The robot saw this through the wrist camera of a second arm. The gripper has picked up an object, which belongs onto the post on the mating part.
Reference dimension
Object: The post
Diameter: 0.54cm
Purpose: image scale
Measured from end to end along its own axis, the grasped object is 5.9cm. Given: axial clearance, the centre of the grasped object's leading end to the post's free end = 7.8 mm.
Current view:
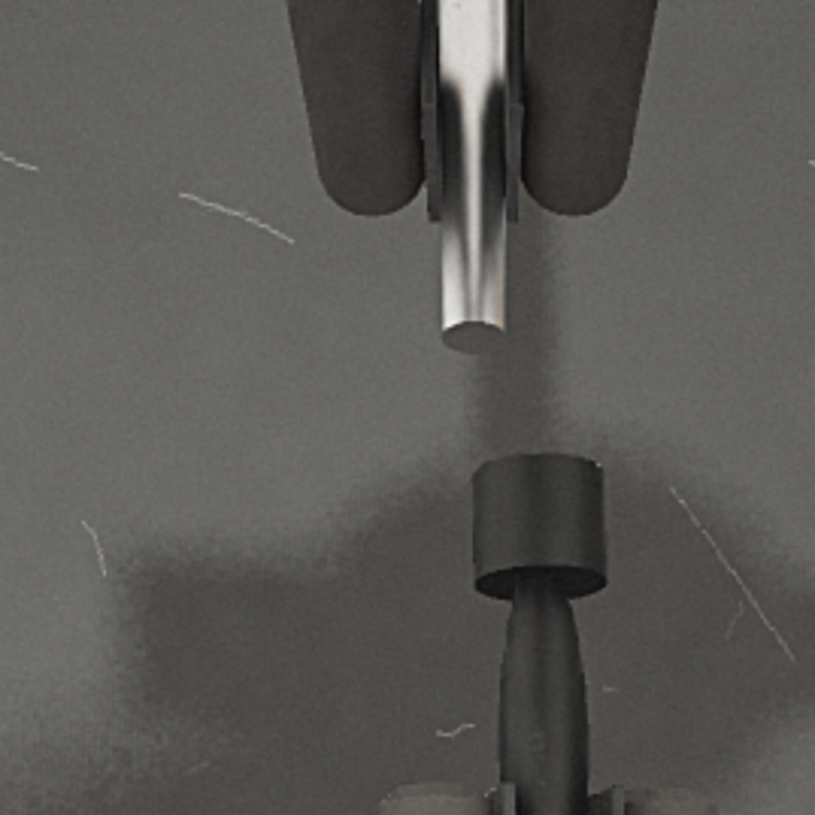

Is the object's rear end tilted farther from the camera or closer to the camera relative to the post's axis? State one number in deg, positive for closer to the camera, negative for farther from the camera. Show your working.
If it were straight, the object would be seen about 66° from end-on
It's seen about 71° from end-on
Its rear end leans 71 - 66 = 5° farther from the camera, so its leading end points closer to the camera
Final answer: -5
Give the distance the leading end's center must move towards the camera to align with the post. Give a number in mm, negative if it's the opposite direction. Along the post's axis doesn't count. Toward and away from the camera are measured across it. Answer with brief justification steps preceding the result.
Leading end at (538, 474), post at (473, 337)
Gap along the axis ≈ 7.8 mm
Pushed straight on, it lands at (537, 389)
Its miss has a component of 52.1 px farther from the camera
Scale that way ≈ 5.79 px/mm
Offset = 52.1 / 5.79 = 9.0 mm
Final answer: 9.0
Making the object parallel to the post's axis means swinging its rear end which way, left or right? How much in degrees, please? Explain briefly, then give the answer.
Leading end at (538, 474)
20 mm back along its center line: (543, 701)
If it were straight, that would be at (540, 697)
The difference has a component of 2.8 px right
At about 11.47 px/mm, that's 2.8 / 11.47 = 0.2 mm
Its rear end leans asin(0.2 / 20) = 1° that way, so its leading end points left
Final answer: 1 deg left
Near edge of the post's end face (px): (473, 320)
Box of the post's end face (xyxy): [441, 321, 506, 354]
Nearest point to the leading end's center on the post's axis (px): (474, 428)
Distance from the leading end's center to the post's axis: 10.5 mm
